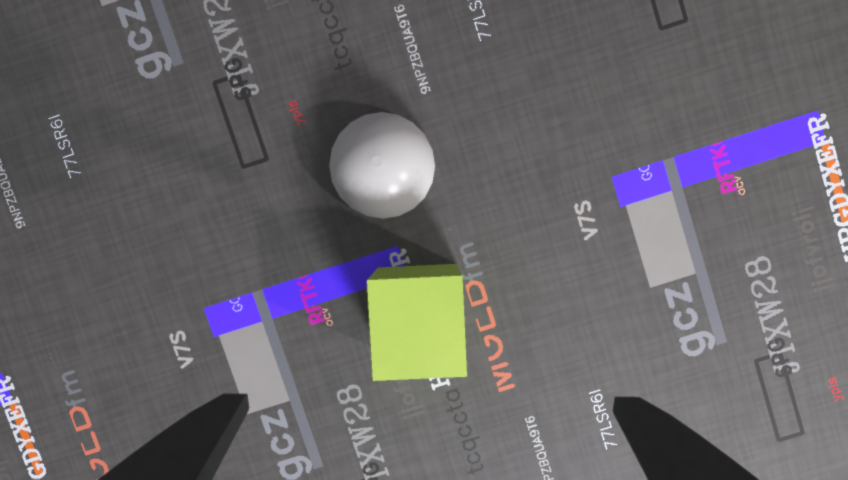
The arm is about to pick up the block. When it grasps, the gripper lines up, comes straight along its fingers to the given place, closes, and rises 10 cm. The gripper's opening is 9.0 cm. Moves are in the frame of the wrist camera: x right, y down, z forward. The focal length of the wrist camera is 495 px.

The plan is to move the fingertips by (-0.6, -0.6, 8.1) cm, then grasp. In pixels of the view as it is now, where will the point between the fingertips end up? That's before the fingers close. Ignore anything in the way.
(412, 322)

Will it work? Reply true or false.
true

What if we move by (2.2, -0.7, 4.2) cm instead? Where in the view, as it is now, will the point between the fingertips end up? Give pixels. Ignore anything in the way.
(495, 340)

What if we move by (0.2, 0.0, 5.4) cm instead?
(433, 352)
